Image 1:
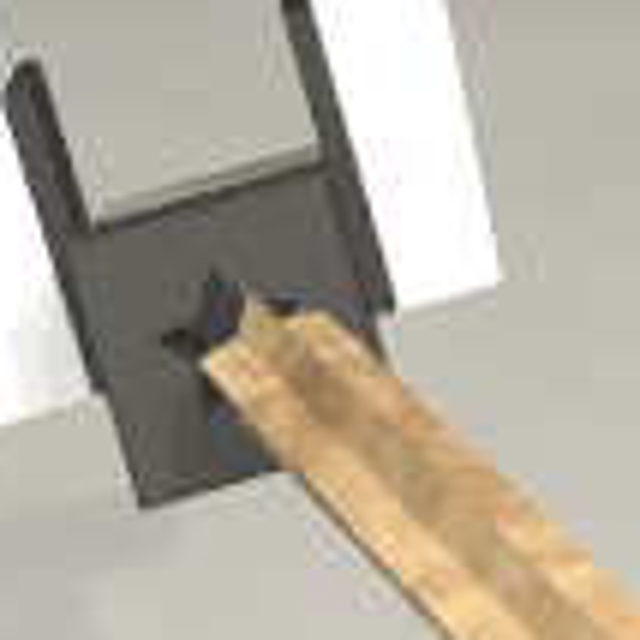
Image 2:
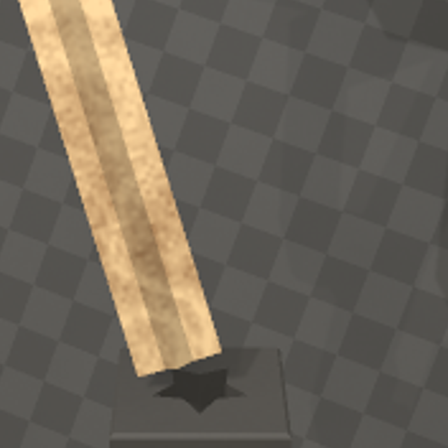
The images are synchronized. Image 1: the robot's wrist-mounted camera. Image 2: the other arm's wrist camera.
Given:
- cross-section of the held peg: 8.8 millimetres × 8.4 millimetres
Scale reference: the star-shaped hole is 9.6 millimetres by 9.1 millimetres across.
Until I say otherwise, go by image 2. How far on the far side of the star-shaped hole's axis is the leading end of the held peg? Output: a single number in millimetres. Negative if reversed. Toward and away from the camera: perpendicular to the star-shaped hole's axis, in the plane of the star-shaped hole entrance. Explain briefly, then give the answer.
Tip at (180, 362), star-shaped hole at (199, 387)
Gap along the axis ≈ 2.3 mm
Pushed straight in, it lands at (180, 381)
Its miss has a component of 5.8 px away from the camera
Scale that way ≈ 4.95 px/mm
Offset = 5.8 / 4.95 = 1.2 mm
Answer: 1.2
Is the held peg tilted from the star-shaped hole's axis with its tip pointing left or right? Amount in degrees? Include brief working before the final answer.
Tip at (180, 362)
30 mm back along its center line: (91, 79)
If it were straight, that would be at (176, 73)
The difference has a component of 91.0 px left
At about 10.43 px/mm, that's 91.0 / 10.43 = 8.7 mm
Its back end leans asin(8.7 / 30) = 17° that way, so its tip points right
Answer: right, 17°
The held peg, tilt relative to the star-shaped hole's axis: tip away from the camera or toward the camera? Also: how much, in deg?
toward, 23°
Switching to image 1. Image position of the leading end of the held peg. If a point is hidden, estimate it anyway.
(266, 355)
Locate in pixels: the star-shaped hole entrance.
(232, 342)
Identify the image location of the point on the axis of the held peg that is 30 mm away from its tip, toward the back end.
(468, 559)
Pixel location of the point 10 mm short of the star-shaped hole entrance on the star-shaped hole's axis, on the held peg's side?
(226, 361)
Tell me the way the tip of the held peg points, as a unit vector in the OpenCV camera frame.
[-0.47, -0.34, 0.81]
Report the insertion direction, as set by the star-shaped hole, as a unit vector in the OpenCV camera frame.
[-0.11, -0.08, 0.99]
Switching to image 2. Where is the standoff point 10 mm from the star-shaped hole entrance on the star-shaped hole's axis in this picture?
(199, 299)
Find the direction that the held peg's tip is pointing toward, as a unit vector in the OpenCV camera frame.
[0.30, 0.95, 0.03]
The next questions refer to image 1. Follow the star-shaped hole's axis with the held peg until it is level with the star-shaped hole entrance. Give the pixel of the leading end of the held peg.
(266, 351)
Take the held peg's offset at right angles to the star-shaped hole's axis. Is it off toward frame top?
No
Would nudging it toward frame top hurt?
No
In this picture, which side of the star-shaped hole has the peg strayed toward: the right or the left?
It has strayed toward the right.
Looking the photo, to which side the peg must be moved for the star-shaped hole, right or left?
Left
